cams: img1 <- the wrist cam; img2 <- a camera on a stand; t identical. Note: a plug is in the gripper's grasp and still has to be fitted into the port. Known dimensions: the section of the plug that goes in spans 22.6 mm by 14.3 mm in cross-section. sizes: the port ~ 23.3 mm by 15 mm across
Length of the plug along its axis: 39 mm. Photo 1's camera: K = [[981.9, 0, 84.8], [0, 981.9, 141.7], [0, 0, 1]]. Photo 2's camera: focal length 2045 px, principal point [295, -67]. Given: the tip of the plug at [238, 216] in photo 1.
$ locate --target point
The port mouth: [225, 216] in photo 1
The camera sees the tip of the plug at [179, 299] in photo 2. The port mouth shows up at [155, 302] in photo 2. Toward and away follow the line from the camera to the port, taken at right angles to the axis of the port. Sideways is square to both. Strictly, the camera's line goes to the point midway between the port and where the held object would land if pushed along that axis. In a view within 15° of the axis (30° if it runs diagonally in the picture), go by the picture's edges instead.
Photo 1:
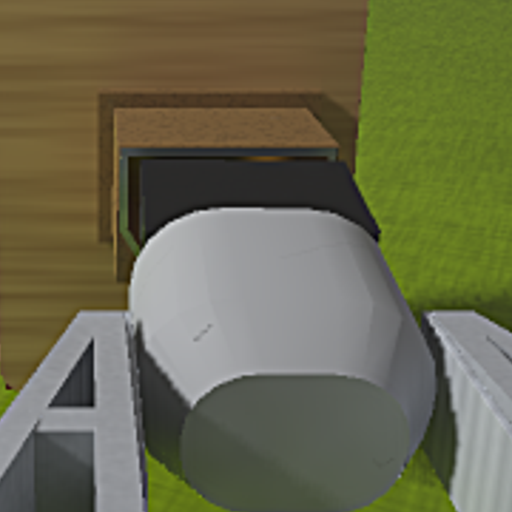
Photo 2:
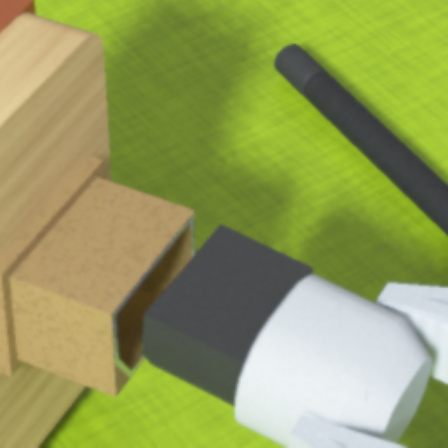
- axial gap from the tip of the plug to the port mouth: 3.7 mm
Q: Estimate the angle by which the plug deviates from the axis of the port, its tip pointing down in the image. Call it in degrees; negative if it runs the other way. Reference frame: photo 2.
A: -6
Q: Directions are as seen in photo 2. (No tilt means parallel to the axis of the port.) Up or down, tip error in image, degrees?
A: Up 6°
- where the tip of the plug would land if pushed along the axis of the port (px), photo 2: [158, 292]
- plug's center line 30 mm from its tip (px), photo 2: [351, 384]
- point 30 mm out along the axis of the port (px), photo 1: [271, 335]
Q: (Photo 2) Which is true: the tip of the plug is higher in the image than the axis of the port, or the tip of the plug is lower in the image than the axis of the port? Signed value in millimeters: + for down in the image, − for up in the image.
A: -1.6
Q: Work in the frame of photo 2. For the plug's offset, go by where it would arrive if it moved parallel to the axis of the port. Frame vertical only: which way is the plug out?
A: Toward the top
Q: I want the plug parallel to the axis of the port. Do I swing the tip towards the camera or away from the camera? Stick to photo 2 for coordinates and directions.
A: away
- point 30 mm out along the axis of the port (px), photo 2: [330, 366]
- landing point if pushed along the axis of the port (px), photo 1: [234, 205]
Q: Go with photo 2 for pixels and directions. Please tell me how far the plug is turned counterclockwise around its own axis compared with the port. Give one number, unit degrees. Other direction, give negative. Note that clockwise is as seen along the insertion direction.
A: 0
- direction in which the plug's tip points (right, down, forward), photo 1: [0.03, -0.39, 0.92]
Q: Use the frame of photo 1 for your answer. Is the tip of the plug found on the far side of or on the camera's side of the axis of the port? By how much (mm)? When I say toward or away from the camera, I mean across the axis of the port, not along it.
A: camera's side, 0.9 mm
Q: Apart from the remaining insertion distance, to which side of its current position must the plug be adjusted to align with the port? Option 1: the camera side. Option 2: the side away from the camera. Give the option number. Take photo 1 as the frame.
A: 2
